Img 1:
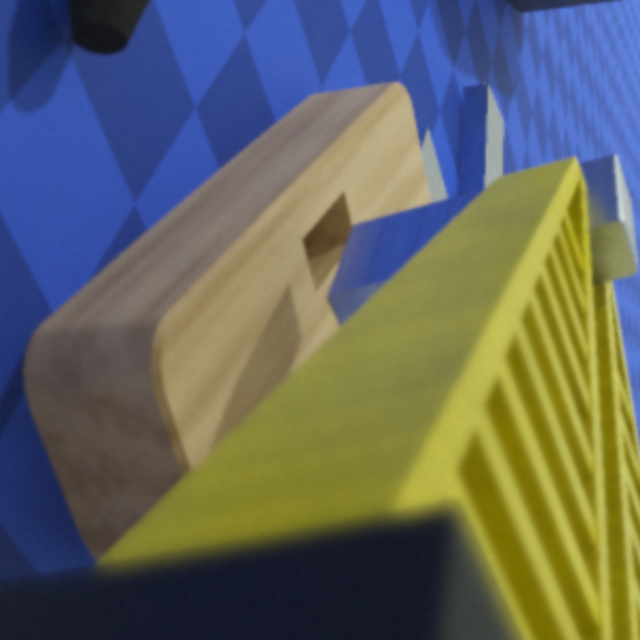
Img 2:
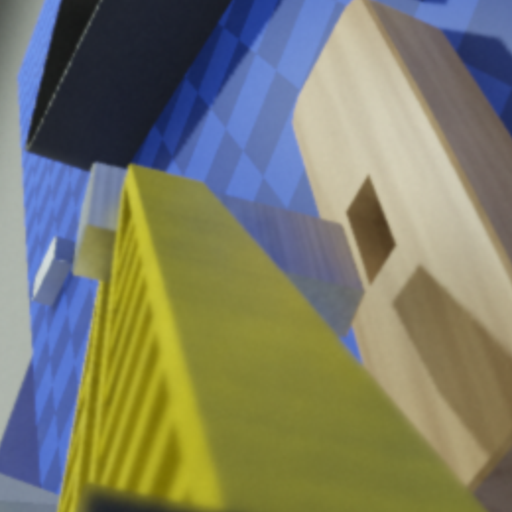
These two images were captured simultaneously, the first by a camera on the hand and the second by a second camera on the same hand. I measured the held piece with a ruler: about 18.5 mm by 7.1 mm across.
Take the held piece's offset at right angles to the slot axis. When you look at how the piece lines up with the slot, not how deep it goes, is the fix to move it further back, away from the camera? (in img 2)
Yes
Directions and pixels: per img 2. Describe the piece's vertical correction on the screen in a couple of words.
Move it up
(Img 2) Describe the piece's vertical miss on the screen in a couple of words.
Too far down
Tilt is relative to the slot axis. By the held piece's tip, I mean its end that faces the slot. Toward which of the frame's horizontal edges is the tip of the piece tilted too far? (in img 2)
Toward the top edge
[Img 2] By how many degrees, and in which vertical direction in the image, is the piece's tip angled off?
4.4° up
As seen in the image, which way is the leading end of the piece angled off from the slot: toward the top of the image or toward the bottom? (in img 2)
top
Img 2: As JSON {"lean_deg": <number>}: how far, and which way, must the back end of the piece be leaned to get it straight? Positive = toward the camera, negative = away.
{"lean_deg": 7.5}
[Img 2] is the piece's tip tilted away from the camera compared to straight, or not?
no
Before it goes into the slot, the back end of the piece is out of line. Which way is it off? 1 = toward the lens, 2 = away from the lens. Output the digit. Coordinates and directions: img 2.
2
